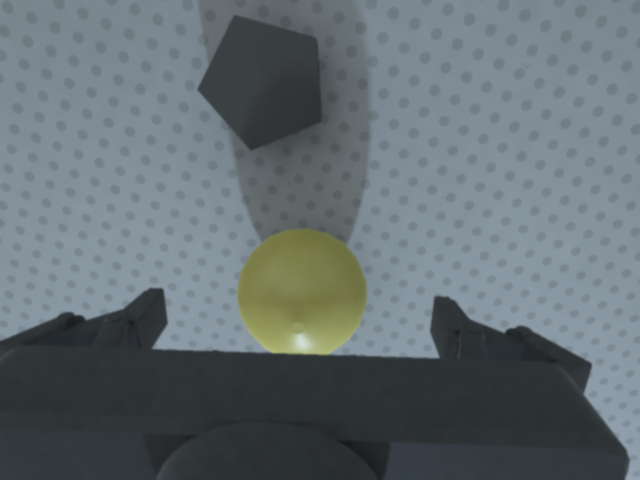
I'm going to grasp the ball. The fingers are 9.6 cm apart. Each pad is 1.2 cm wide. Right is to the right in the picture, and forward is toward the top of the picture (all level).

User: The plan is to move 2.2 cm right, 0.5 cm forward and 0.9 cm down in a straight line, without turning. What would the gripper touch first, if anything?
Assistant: Nothing
